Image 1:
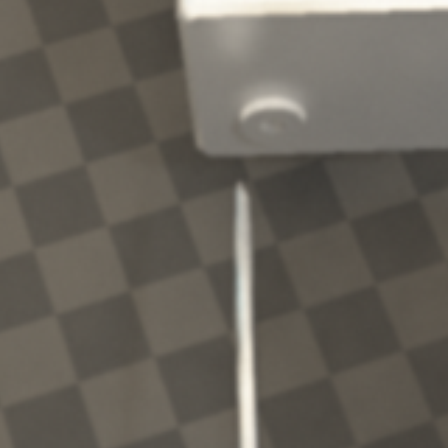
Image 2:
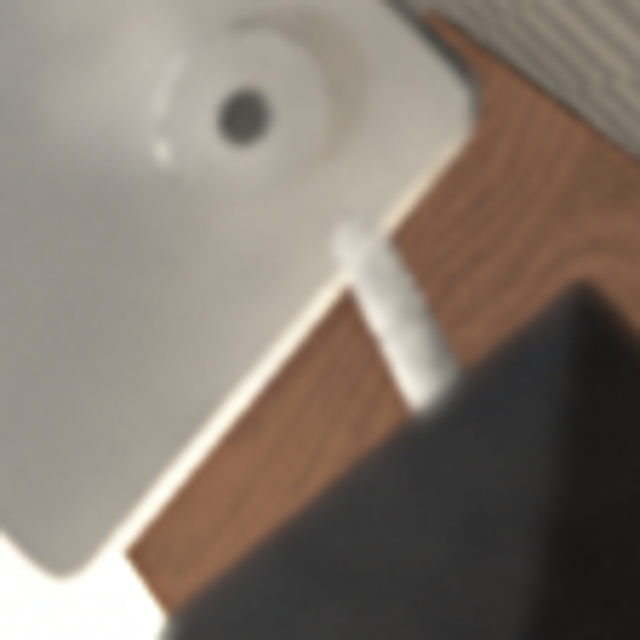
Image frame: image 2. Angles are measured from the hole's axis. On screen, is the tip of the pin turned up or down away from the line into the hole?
up
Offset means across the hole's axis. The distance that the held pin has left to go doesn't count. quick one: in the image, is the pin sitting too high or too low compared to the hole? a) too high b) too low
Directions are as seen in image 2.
b
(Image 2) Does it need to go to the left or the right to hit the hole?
left
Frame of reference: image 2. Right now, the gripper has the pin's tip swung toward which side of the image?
Right
